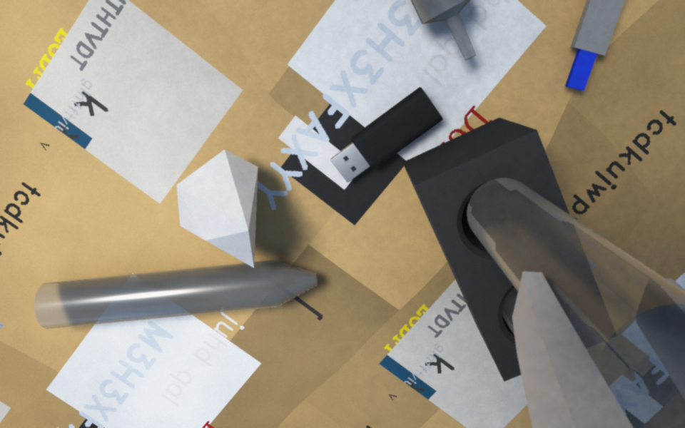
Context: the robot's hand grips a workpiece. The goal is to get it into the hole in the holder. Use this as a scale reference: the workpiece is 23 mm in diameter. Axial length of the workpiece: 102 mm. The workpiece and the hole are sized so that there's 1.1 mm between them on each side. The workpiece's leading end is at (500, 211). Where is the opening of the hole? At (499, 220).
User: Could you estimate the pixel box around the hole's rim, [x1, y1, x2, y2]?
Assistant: [462, 184, 535, 254]

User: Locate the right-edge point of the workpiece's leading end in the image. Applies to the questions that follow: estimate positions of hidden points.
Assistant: (531, 211)

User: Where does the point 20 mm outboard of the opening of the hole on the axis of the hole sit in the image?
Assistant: (515, 237)

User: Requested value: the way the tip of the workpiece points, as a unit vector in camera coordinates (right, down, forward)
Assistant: [0.01, -0.25, 0.97]

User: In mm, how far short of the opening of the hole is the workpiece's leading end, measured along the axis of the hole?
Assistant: 4.9 mm

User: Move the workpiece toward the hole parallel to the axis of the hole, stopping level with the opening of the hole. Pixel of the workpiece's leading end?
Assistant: (496, 207)

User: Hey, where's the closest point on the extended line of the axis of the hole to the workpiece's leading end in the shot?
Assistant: (502, 224)

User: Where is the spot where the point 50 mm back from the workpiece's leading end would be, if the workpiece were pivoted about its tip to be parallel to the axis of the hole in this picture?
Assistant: (553, 260)

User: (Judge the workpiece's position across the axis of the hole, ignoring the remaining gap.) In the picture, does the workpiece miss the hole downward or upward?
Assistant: It misses upward in the picture.

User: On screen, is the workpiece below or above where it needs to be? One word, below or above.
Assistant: above
